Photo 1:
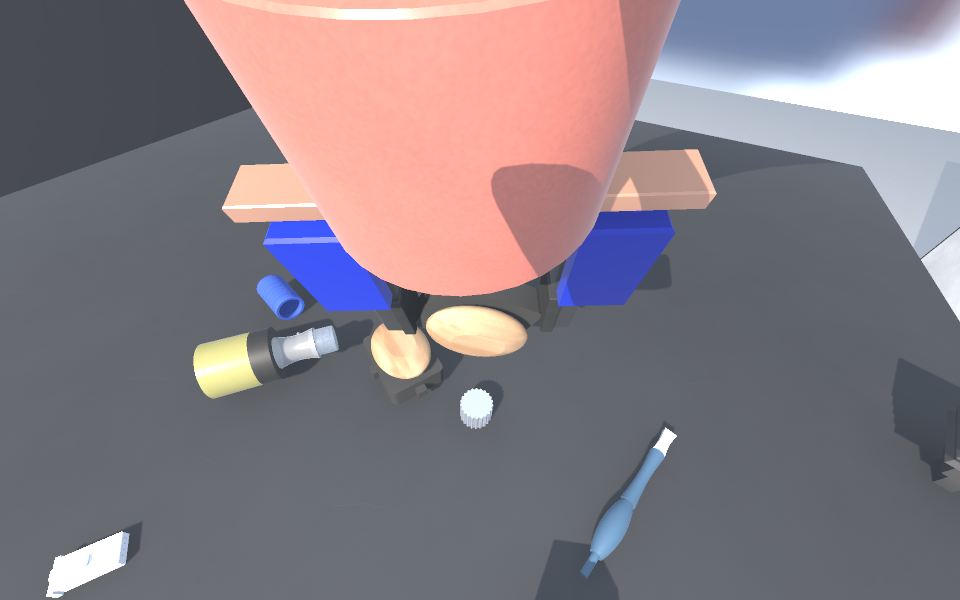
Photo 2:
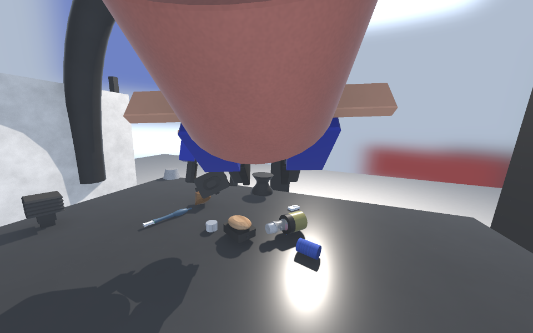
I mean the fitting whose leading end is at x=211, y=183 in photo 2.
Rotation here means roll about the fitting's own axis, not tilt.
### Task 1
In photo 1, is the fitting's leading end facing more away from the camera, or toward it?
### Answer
away

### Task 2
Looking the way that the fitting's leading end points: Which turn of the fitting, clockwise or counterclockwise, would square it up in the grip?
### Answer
counterclockwise

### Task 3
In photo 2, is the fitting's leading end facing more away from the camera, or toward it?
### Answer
toward

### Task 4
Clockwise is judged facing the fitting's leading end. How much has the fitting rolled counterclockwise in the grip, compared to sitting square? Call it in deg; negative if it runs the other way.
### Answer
+31

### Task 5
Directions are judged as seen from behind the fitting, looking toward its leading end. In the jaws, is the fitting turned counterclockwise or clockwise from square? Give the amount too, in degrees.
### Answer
clockwise, 31°
